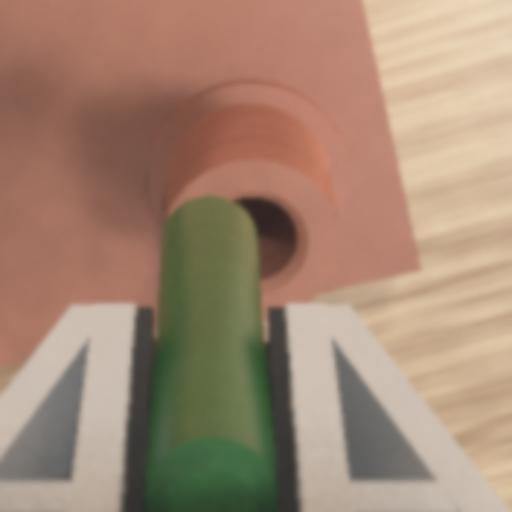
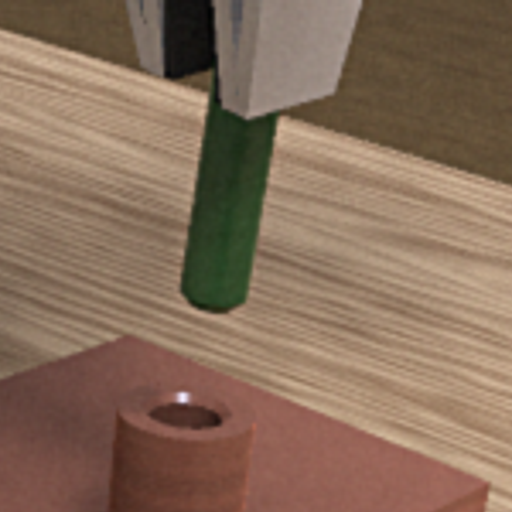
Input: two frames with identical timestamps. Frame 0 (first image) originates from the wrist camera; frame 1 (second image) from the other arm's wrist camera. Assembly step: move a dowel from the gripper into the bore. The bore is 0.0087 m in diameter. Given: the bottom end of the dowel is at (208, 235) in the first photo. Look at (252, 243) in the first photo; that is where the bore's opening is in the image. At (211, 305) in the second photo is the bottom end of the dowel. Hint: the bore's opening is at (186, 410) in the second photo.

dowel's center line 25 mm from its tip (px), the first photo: (210, 346)
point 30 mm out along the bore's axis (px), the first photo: (260, 390)
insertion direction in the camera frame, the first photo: [0.00, -0.45, 0.89]
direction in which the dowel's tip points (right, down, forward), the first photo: [0.00, -0.40, 0.92]
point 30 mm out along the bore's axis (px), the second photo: (214, 155)
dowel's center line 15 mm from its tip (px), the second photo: (232, 177)
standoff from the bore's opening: 1.06 cm
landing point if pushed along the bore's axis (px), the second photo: (201, 390)
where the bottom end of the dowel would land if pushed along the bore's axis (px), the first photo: (209, 191)

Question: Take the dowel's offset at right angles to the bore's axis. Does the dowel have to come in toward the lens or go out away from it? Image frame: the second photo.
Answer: in

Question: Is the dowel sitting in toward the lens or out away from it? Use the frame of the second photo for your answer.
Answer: out

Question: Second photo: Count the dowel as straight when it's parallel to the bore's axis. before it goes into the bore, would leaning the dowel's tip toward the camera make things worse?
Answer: yes

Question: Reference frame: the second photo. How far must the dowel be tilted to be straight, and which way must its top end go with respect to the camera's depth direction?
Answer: 2 degrees, top end toward the camera

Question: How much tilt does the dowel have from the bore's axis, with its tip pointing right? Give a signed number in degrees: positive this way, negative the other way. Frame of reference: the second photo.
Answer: -3

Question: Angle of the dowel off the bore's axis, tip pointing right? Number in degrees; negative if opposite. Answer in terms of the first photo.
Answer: 0
